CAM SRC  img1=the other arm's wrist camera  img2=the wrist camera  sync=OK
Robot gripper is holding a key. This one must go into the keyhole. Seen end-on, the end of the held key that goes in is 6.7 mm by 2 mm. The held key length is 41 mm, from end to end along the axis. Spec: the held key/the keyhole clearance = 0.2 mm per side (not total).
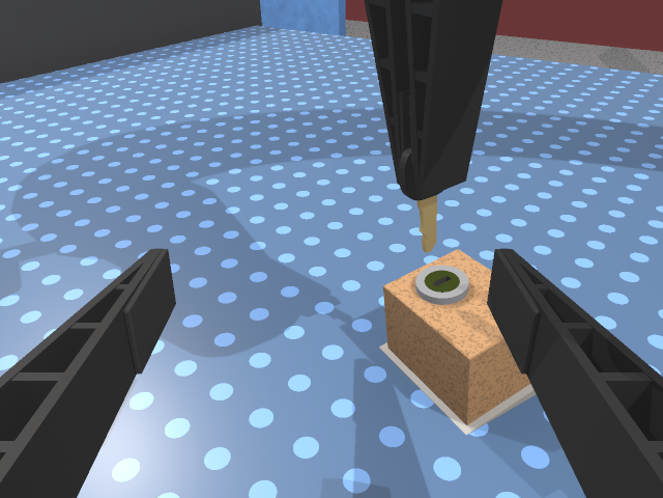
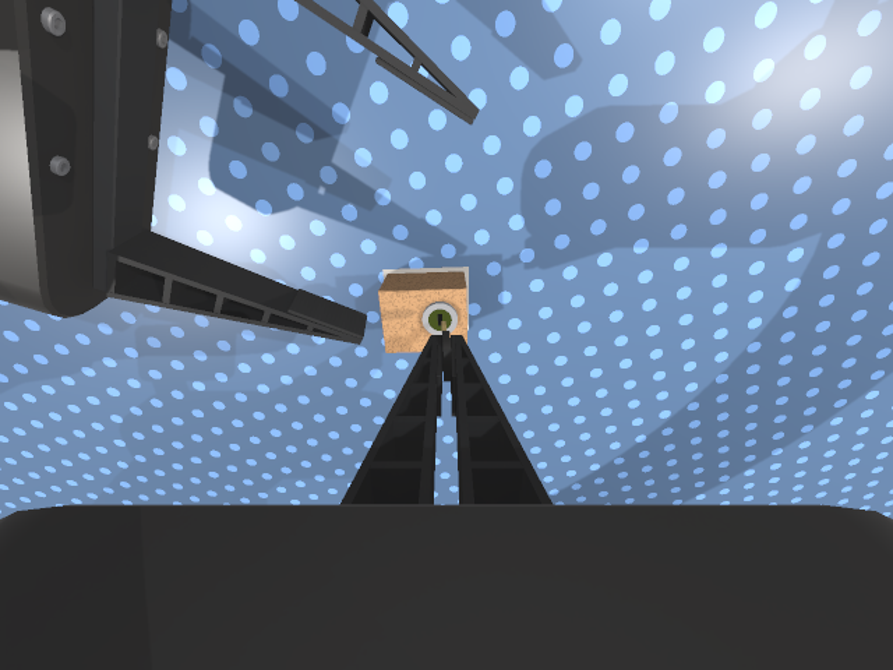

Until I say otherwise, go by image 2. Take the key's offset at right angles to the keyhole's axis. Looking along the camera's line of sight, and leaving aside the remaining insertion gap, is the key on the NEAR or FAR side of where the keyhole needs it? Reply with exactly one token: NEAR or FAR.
NEAR

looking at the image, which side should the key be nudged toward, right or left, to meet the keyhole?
left

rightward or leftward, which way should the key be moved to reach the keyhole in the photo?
leftward

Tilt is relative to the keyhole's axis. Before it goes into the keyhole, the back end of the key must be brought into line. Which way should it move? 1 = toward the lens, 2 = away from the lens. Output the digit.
1

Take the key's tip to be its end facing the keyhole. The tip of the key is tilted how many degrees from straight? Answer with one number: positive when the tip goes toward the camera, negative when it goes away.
+3°

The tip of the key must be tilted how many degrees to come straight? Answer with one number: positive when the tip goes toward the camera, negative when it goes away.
-3°

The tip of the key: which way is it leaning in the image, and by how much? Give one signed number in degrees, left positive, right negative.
3°

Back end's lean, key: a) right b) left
a

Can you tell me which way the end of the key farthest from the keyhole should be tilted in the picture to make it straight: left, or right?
Left
